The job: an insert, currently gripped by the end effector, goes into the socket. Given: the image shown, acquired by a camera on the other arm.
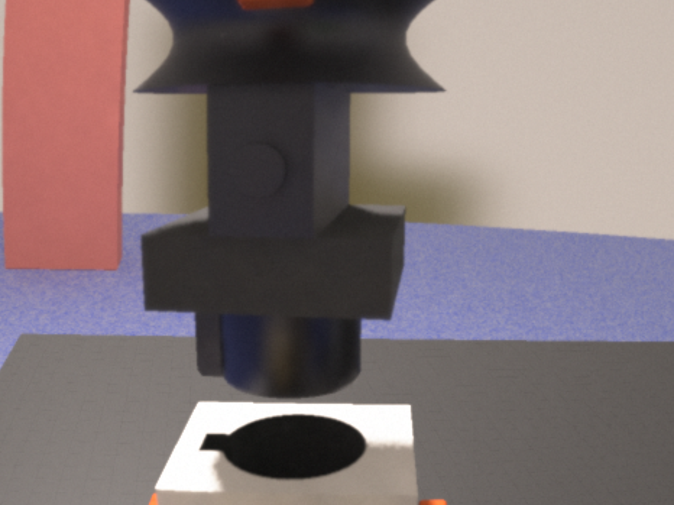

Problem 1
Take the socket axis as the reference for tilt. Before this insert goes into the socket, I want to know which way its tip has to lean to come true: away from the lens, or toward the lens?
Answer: Away from the lens

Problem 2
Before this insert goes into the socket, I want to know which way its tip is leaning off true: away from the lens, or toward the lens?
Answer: Toward the lens

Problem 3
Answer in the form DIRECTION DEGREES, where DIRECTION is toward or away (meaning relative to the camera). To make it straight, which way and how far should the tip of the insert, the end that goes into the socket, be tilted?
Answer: away 3.0

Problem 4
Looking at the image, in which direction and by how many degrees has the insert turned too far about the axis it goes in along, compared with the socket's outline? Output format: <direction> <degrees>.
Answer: clockwise 4.7

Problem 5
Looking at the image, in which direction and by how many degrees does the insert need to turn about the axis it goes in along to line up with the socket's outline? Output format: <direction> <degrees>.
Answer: counterclockwise 4.7

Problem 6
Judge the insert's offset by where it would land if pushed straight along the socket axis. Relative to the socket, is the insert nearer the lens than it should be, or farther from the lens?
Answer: Farther

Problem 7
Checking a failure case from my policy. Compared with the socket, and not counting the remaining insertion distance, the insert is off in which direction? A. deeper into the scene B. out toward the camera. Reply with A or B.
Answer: A
